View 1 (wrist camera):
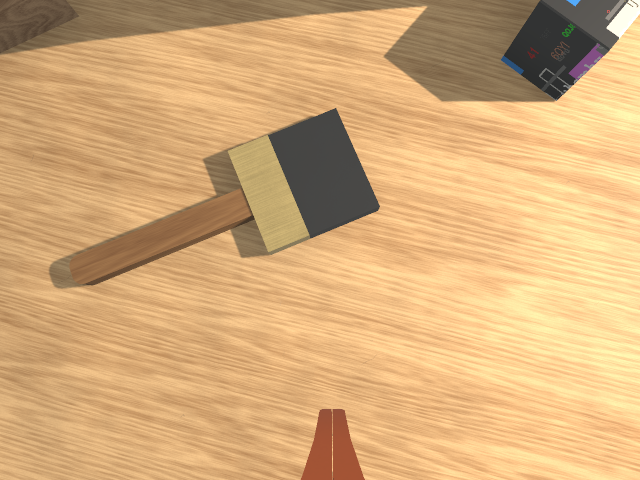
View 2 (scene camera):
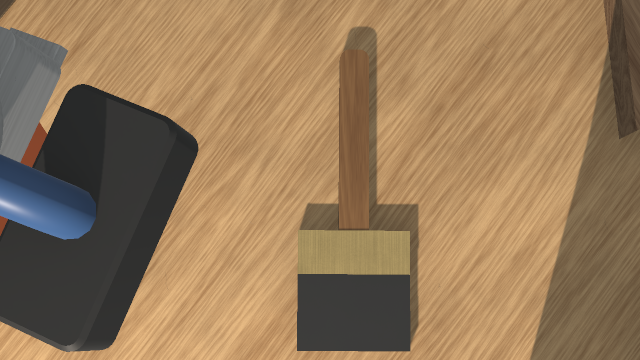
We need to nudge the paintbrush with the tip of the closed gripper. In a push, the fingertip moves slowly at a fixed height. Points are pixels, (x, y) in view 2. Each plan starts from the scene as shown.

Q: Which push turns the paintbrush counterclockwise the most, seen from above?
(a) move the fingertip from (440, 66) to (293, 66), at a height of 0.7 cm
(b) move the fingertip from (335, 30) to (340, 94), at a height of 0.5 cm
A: (a)

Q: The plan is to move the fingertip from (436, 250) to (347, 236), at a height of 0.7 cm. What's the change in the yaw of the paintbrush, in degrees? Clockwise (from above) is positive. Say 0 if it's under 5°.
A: 0

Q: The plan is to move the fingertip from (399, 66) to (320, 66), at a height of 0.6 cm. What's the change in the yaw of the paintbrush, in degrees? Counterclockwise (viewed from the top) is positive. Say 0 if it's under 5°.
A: 15
